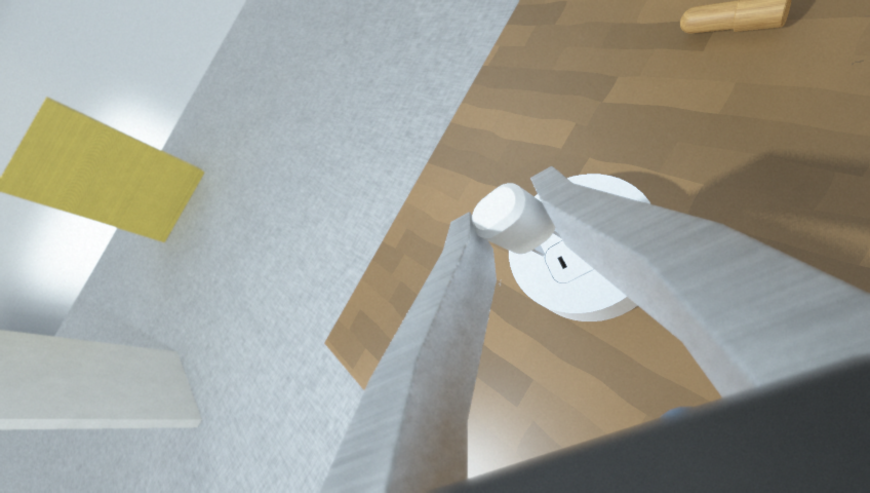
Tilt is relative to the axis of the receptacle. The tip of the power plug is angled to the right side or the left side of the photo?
It is angled to the right side.
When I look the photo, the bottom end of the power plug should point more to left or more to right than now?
left
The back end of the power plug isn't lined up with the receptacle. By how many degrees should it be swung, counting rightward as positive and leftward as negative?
+6.8°
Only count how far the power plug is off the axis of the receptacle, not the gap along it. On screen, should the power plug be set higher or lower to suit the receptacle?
higher
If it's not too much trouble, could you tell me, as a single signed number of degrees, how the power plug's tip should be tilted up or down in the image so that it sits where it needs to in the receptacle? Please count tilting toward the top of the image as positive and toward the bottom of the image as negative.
-2.7°
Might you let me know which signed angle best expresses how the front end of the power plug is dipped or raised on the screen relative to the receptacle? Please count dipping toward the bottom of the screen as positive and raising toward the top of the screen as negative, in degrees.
-2.7°
